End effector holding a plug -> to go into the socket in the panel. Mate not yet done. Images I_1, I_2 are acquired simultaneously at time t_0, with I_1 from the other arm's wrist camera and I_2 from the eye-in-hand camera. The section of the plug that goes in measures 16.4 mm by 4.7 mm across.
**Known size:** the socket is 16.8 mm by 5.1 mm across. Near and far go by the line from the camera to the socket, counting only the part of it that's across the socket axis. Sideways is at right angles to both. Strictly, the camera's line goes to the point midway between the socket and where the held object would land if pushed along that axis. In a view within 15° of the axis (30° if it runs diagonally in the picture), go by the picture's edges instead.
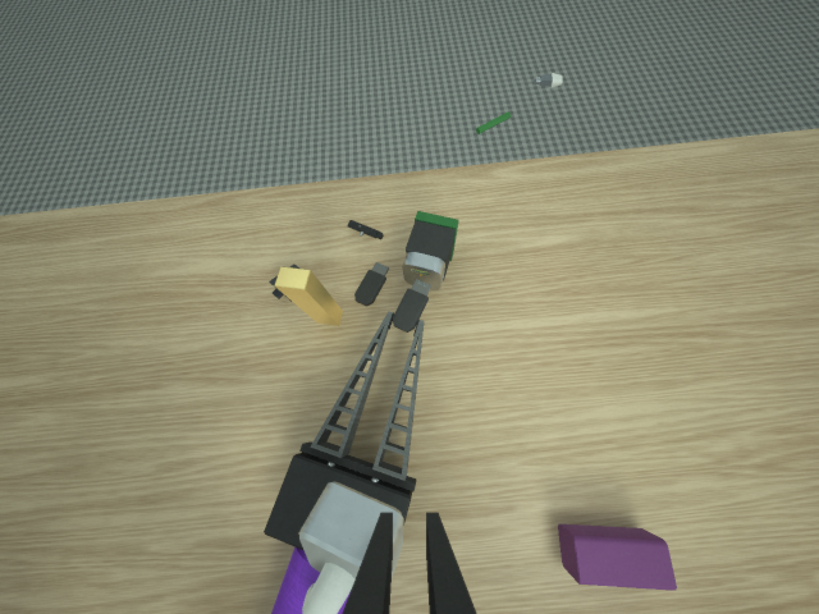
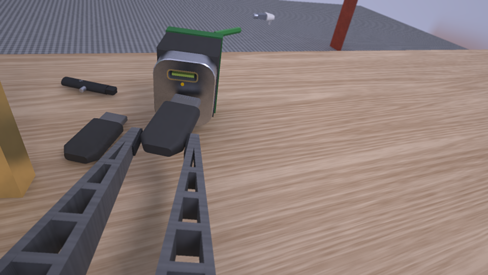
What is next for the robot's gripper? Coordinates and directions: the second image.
Swing the plug's tail end 8° right and 5° closer to the camera, pivoting on its tip. Shift the plug 7 mm left and 12 mm closer to the camera. Then push it straight in.
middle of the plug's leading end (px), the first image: (423, 282)
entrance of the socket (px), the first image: (420, 272)
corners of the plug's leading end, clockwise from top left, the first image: (415, 278), (431, 285), (431, 287), (415, 280)
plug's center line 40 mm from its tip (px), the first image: (405, 320)
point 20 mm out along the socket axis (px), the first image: (414, 291)
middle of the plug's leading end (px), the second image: (187, 99)
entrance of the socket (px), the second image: (182, 75)
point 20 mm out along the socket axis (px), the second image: (176, 91)
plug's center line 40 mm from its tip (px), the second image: (164, 139)
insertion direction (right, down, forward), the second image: [-0.01, -0.59, 0.81]
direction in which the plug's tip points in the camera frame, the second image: [0.15, -0.61, 0.78]
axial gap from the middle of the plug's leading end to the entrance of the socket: 4 mm
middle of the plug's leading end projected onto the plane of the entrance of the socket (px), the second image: (188, 96)
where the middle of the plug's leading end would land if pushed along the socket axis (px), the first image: (424, 279)
